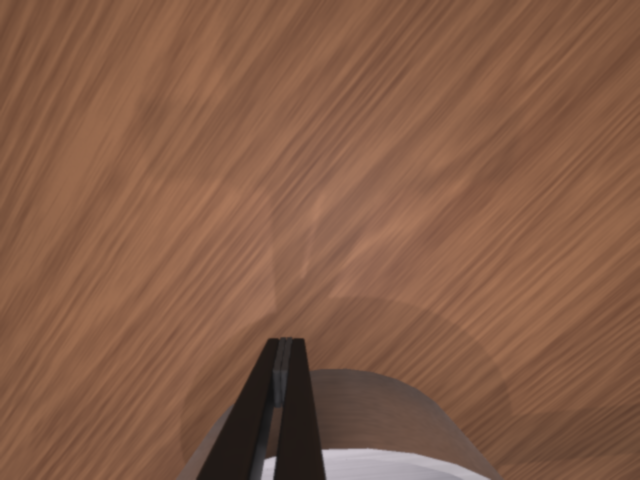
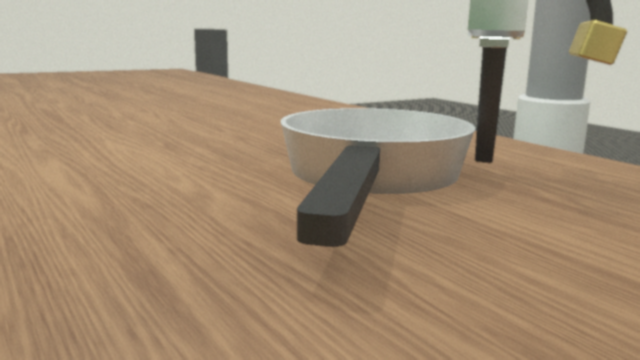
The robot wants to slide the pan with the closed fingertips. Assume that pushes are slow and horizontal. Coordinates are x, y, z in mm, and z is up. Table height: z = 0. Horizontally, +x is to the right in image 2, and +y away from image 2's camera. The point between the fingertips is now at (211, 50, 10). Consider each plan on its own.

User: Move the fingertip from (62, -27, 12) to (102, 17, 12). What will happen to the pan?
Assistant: It slides along with almost no turn.

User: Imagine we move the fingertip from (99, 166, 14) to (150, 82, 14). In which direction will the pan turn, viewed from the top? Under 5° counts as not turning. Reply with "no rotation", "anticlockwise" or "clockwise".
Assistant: clockwise

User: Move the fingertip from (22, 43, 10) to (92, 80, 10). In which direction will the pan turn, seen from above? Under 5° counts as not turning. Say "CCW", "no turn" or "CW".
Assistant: CW

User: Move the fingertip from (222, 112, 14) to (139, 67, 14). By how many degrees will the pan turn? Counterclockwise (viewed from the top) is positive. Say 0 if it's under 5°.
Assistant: 10

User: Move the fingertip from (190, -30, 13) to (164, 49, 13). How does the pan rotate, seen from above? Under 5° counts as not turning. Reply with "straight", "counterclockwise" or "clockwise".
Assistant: counterclockwise

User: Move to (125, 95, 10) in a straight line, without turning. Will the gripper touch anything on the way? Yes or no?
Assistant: Yes

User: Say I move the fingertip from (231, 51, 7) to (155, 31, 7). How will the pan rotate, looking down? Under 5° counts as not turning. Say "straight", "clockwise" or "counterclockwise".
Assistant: clockwise
